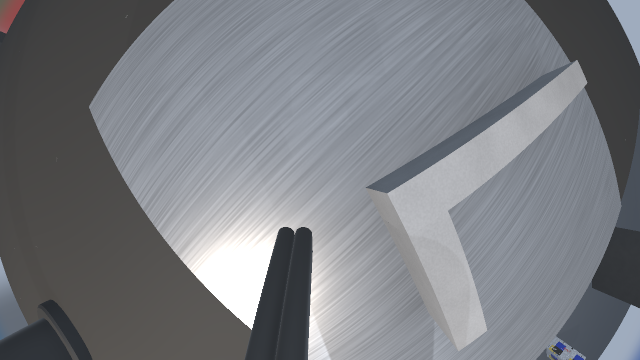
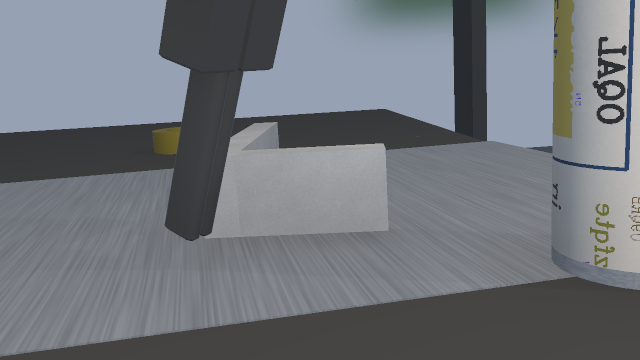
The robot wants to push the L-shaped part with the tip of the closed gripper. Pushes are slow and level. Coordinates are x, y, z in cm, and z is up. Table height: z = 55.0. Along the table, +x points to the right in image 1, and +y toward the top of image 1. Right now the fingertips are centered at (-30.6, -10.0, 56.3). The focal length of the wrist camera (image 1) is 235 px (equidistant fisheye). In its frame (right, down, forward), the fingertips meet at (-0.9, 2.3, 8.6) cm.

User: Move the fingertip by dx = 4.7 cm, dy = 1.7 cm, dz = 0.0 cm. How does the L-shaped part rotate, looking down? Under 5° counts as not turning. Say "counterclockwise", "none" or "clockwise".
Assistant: none
